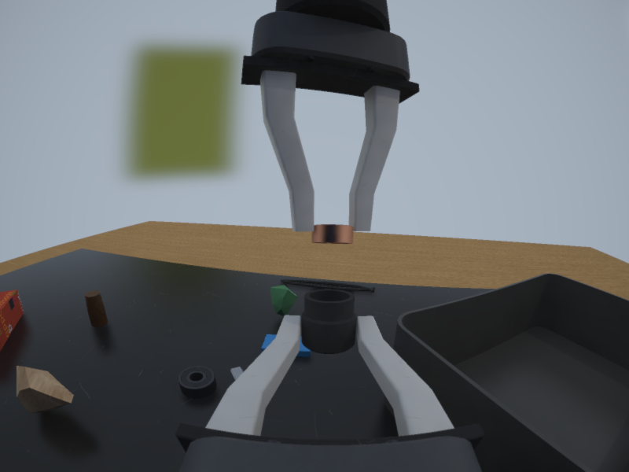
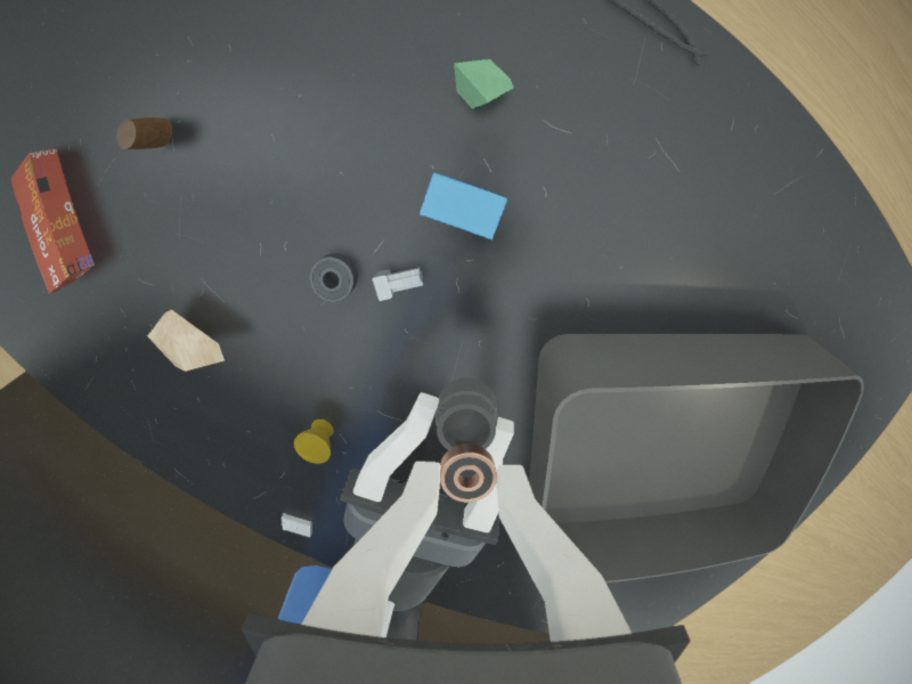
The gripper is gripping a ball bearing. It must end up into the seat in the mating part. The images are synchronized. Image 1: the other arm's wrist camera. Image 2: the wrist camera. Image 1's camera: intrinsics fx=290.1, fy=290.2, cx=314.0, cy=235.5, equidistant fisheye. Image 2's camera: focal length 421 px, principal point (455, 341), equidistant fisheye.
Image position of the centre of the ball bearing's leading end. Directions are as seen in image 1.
(332, 243)
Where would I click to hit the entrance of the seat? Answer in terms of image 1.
(329, 295)
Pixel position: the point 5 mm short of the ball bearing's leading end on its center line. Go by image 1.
(332, 233)
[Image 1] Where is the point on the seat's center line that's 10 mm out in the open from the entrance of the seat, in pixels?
(329, 277)
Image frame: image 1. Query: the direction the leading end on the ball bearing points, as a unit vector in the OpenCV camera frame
[-0.03, 1.00, -0.05]
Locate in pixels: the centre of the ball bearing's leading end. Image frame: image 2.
(467, 468)
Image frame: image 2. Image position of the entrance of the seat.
(466, 430)
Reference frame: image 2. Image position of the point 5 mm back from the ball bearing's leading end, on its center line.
(468, 474)
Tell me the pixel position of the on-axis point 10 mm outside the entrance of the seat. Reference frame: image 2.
(466, 441)
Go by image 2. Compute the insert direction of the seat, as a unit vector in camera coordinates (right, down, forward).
[0.03, -0.30, 0.95]
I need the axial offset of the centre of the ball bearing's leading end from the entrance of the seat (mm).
28.4
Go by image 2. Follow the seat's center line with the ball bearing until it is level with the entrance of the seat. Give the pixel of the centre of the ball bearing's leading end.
(467, 432)
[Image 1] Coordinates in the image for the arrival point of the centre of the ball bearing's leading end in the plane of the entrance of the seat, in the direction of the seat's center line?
(331, 296)
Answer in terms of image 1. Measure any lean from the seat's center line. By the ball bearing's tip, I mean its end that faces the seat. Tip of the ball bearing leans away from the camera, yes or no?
No
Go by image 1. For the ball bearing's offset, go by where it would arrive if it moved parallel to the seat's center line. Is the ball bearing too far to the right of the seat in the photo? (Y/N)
Y
